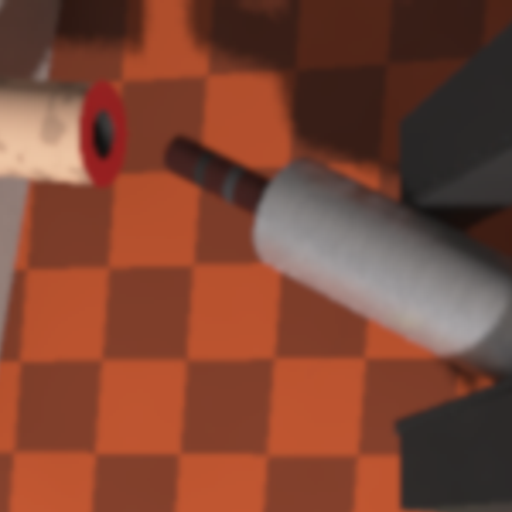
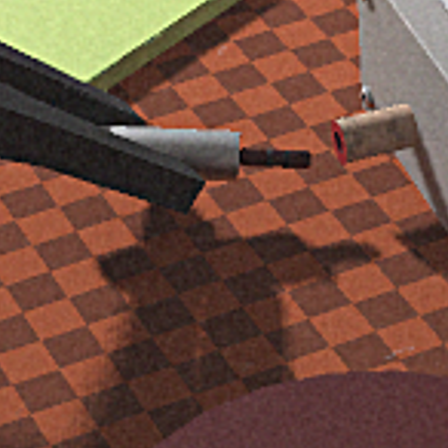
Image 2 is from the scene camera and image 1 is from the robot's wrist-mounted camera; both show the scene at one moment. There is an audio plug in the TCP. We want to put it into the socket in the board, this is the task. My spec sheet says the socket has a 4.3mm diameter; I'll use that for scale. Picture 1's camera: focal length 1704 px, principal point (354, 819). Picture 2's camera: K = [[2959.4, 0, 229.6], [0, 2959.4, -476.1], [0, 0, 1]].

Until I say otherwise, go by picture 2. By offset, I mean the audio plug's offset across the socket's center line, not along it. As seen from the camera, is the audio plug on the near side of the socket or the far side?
far
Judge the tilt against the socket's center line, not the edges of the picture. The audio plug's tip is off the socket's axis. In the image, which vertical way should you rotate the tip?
Up
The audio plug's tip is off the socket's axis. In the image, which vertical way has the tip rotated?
Down
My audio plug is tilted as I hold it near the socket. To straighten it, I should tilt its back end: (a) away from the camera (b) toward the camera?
b
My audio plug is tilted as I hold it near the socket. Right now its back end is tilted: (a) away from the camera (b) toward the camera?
a
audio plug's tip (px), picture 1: (172, 151)
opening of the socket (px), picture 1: (102, 134)
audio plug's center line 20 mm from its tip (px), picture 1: (343, 239)
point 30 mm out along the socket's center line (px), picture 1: (414, 159)
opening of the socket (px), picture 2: (338, 142)
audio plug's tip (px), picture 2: (311, 160)
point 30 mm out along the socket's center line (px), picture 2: (192, 177)
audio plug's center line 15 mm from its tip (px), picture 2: (234, 156)
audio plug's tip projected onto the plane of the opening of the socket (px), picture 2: (339, 153)
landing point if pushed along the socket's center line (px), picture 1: (115, 146)
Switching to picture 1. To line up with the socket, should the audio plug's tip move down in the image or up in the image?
up
